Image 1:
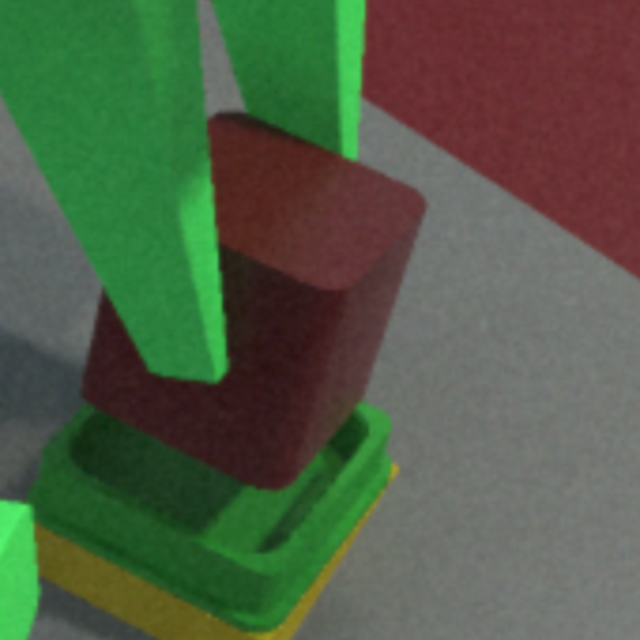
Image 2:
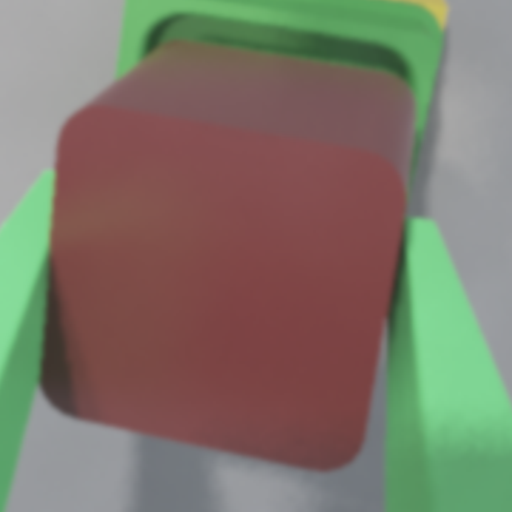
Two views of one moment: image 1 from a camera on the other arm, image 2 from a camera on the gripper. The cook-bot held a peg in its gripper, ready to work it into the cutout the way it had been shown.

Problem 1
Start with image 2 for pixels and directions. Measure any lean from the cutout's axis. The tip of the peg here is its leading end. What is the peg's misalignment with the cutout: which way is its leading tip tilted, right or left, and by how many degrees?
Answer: Right, 8 degrees

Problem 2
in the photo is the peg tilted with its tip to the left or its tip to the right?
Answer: right

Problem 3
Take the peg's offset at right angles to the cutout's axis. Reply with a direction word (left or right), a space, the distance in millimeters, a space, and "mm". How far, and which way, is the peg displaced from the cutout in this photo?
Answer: right 0.8 mm

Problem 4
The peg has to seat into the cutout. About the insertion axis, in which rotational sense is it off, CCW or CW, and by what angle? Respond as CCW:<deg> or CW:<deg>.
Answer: CCW:2

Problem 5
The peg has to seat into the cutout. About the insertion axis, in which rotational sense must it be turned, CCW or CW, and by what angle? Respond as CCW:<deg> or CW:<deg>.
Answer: CW:2

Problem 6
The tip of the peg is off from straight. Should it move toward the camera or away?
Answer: toward

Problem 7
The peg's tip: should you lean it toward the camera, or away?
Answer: toward
